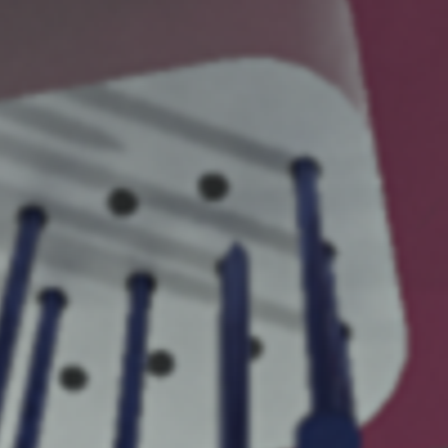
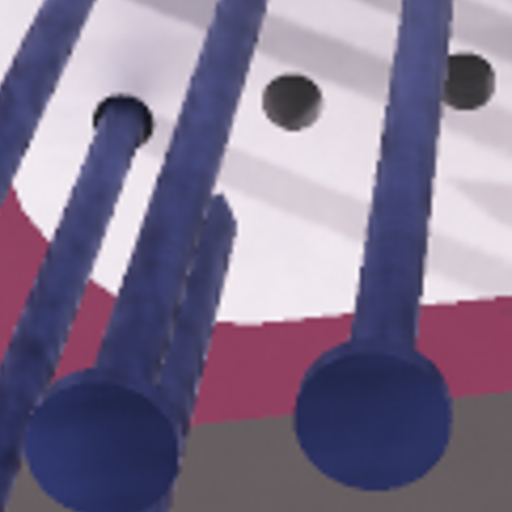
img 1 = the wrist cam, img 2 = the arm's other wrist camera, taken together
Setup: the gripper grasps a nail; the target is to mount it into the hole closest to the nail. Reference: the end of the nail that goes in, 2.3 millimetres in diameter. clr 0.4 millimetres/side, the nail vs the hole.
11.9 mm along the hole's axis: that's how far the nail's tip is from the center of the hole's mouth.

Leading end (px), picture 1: (237, 242)
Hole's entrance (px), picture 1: (213, 186)
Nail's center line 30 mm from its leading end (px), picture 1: (234, 408)
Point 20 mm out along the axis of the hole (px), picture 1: (210, 280)
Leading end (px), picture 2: (220, 195)
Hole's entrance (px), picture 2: (292, 102)
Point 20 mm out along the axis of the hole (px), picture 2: (249, 278)
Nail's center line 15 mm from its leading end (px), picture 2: (180, 349)
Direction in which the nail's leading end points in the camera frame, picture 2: [0.06, -0.42, 0.91]
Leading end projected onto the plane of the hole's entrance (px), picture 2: (248, 96)
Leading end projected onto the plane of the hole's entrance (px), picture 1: (236, 188)
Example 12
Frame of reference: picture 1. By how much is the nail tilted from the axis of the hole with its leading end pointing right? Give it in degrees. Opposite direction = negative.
0
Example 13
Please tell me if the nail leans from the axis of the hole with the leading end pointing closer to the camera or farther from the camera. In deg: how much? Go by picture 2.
0°
